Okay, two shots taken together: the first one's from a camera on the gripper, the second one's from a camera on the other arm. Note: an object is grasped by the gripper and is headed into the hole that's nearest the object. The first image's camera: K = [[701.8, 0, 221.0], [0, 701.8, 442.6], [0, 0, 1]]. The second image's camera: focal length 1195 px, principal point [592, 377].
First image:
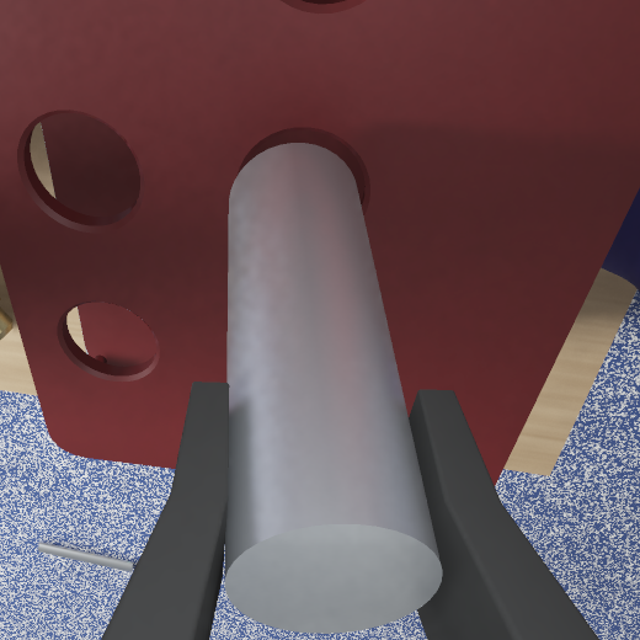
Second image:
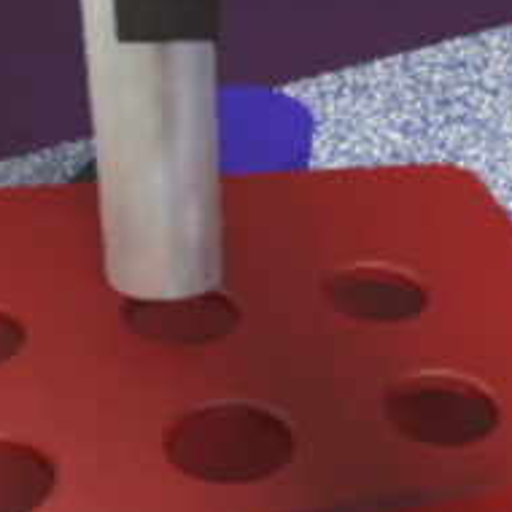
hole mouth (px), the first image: [301, 194]
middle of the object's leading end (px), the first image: [293, 205]
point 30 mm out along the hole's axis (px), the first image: [289, 270]
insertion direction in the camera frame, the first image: [0.16, -0.75, 0.64]
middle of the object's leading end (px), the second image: [166, 275]
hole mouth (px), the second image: [183, 311]
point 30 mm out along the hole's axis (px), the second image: [181, 213]
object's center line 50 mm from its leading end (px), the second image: [153, 83]
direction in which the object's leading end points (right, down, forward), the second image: [-0.11, 0.87, 0.49]
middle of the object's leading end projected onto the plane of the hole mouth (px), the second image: [167, 315]
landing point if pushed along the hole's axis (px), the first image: [298, 176]
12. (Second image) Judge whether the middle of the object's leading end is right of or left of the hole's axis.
left
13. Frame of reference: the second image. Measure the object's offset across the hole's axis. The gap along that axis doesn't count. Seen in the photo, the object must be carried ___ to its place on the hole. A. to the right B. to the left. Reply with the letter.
A
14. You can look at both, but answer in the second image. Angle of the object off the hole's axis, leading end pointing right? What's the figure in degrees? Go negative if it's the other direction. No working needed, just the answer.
1.9
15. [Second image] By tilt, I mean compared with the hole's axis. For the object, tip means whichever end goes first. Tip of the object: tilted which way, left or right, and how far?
1.9° to the right
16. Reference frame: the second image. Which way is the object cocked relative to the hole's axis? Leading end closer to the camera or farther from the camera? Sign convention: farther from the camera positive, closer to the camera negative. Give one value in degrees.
-8.4
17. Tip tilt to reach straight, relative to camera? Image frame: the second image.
8.4° away from the camera.
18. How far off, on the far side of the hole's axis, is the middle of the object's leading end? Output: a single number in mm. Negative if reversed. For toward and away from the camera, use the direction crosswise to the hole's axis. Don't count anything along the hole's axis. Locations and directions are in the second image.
-2
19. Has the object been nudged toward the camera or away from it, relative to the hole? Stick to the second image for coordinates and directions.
Toward it
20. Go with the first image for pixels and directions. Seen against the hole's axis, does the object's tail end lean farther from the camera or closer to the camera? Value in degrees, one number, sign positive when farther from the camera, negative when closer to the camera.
-1.0
